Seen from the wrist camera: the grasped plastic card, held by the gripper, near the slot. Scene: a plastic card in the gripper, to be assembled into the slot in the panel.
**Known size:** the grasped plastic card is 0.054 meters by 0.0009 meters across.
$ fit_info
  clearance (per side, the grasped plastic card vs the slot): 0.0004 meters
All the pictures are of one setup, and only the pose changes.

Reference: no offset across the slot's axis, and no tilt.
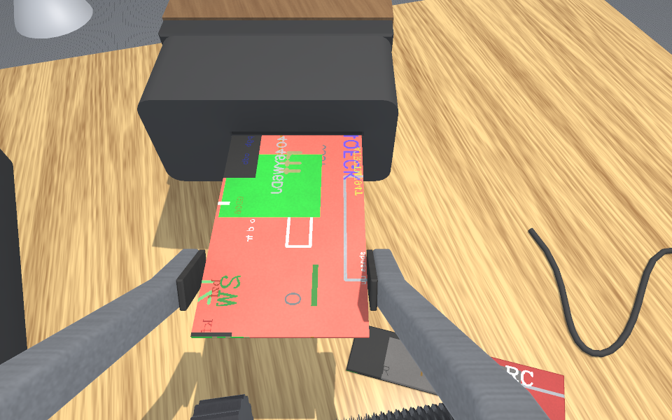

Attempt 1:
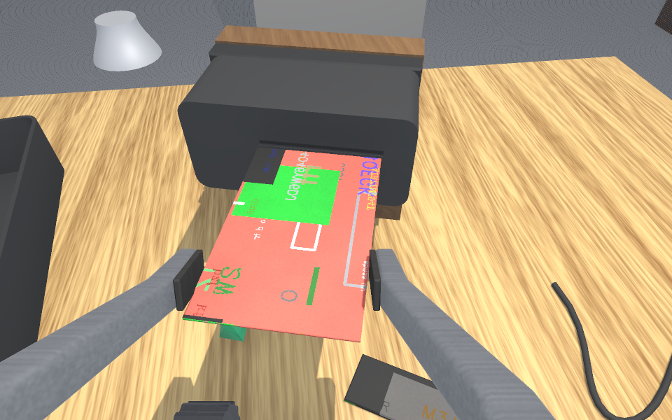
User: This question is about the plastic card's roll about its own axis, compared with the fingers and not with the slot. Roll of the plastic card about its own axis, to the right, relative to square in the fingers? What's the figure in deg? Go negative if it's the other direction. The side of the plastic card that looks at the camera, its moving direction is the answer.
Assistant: +1
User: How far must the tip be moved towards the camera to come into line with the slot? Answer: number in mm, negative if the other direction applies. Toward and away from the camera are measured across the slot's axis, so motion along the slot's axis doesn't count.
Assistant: -0.2
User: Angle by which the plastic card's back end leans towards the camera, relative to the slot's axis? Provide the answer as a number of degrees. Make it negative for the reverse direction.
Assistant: 0

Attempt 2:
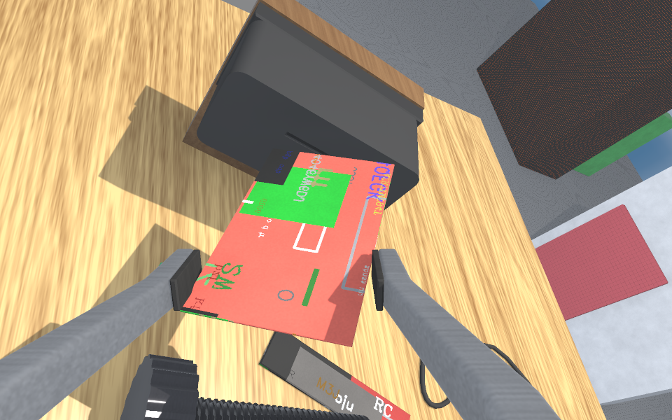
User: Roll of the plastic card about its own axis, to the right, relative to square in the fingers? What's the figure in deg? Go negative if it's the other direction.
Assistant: -1
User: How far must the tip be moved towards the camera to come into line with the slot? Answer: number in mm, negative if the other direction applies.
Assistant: -18.0
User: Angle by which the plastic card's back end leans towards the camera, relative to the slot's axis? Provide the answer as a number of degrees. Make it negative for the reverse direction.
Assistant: +5
